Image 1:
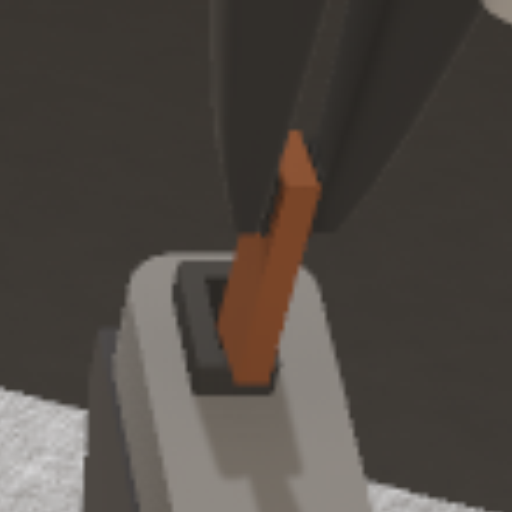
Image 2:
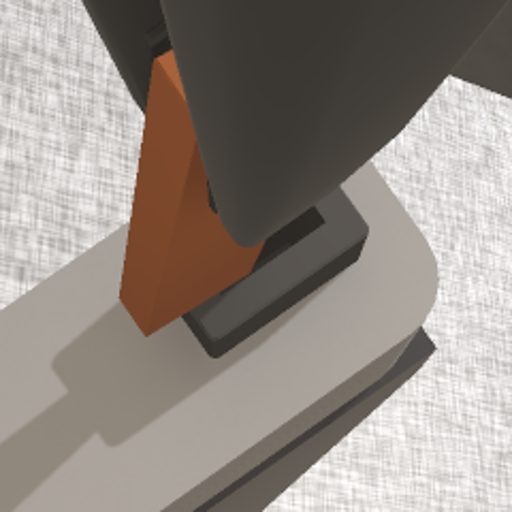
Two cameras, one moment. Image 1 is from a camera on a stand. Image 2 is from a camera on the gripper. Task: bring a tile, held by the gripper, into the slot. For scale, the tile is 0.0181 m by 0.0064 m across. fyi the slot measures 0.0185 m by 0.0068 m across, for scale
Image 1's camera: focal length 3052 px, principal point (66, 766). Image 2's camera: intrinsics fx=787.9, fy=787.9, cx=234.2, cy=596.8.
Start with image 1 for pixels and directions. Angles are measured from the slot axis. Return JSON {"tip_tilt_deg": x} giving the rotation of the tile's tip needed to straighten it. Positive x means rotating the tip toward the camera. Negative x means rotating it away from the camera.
{"tip_tilt_deg": -11}
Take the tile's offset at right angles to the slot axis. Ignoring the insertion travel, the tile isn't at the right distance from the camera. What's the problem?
It's too close to the camera.
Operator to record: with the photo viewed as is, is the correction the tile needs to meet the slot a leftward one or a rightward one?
Leftward
